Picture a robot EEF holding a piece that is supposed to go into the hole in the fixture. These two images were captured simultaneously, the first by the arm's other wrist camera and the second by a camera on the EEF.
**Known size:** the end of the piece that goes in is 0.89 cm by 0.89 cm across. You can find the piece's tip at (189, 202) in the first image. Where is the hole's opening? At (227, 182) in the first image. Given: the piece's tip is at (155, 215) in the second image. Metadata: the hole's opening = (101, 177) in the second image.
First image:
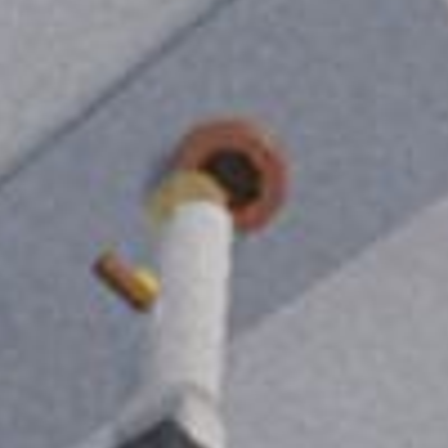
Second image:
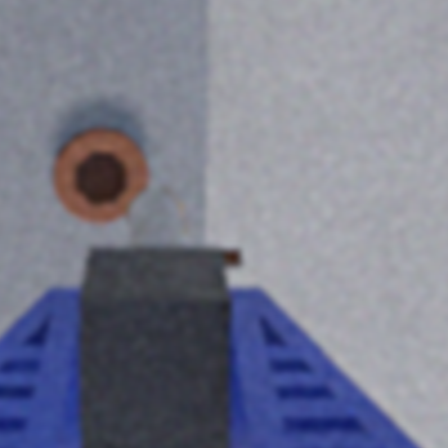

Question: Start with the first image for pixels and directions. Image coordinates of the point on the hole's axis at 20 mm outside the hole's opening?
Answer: (207, 237)
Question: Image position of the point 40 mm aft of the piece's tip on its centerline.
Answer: (166, 406)
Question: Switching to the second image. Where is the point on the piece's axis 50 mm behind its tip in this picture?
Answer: (155, 307)
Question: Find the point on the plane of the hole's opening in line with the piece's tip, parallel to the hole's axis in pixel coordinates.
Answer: (132, 184)
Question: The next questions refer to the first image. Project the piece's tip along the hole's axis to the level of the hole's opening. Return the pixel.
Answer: (211, 147)
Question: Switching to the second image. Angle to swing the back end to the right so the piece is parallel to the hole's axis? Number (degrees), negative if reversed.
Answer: 11
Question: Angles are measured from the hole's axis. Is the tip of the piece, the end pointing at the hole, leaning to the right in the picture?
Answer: Yes
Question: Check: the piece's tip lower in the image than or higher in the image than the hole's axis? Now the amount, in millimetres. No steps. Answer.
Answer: lower, 1.5 mm
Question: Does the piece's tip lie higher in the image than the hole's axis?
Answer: no
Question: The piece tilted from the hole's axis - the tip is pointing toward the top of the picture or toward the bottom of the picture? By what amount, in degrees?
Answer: down, 3°
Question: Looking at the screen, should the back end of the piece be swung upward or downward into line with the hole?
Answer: downward
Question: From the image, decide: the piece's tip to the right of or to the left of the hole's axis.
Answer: right
